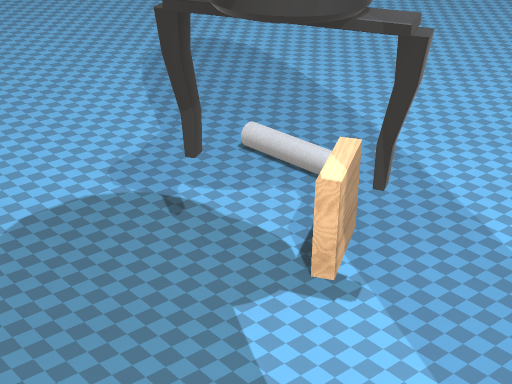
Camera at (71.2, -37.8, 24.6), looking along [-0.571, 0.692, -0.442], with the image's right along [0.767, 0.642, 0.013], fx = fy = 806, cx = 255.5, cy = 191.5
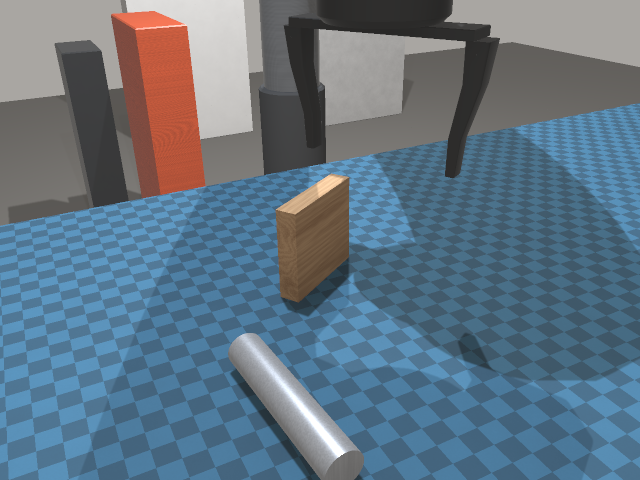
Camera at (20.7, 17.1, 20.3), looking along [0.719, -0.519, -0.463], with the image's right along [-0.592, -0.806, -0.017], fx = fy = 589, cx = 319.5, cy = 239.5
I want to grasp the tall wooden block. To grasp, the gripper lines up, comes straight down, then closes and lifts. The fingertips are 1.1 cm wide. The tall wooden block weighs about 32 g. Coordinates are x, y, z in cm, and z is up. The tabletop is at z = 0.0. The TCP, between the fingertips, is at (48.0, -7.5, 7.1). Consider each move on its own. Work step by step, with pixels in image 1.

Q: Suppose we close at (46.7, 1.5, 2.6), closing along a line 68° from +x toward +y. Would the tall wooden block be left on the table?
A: Open fingertips: (286, 199) and (413, 169)
Their height above the table: 2.6 cm
Way in: clear.
The fingers overlap it by 3.4 cm from their tips.
They only catch its edge, so the first finger pushes it aside.
Answer: Yes

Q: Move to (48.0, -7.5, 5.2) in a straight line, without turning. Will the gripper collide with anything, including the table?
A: Path of the gripper's tip: (283, 169) to (282, 200)
Height above the table: 7.1 cm to 5.2 cm
Nothing is in the way.
Answer: No.

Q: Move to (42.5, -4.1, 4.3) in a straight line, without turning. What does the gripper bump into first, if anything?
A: Path of the gripper's tip: (283, 169) to (244, 167)
Height above the table: 7.1 cm to 4.3 cm
After 3.7 cm, a finger hits the tall wooden block at (342, 179).
Answer: The tall wooden block

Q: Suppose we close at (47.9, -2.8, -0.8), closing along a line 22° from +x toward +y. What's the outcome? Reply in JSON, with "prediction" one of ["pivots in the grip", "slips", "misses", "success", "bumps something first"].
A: Open fingertips: (251, 250) and (407, 277)
Their height above the table: -0.8 cm
Way in: a finger hits the table at (248, 242).
Answer: {"prediction": "bumps something first"}

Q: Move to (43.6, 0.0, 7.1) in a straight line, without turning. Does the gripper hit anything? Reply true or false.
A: Path of the gripper's tip: (283, 169) to (302, 111)
Height above the table: 7.1 cm to 7.1 cm
Nothing is in the way.
Answer: false

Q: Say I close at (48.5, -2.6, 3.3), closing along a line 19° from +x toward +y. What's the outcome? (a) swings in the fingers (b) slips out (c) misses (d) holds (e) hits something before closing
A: Open fingertips: (262, 190) and (424, 219)
Their height above the table: 3.3 cm
Way in: clear.
The fingers overlap it by 2.7 cm from their tips.
Width at the pads: 1.3 cm
Once gripped, the pads press on it head-on.
Weight: about 32 g
Center of mass: (337, 205), 0.4 cm horizontally from the middle of where it's gripped
The pads can hold that.
Answer: d
